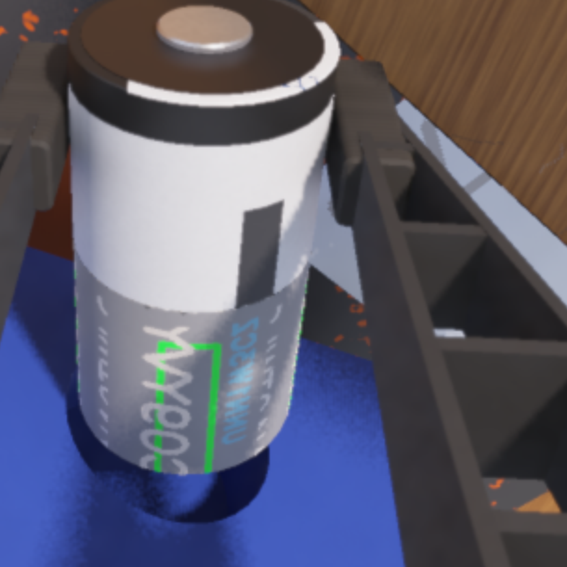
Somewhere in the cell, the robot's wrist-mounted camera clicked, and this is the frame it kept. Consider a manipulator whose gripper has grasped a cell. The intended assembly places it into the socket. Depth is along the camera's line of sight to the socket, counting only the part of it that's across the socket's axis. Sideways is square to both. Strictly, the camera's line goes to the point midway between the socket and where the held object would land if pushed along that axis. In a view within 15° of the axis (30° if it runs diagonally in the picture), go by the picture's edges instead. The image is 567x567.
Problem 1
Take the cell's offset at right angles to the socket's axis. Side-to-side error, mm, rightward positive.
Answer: -0.9 mm
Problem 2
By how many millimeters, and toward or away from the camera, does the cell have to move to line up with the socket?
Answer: 1.3 mm toward the camera.
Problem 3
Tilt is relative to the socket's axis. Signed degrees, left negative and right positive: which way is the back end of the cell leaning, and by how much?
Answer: -19°
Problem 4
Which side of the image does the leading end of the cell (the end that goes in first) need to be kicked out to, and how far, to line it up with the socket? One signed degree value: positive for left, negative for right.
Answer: 19°
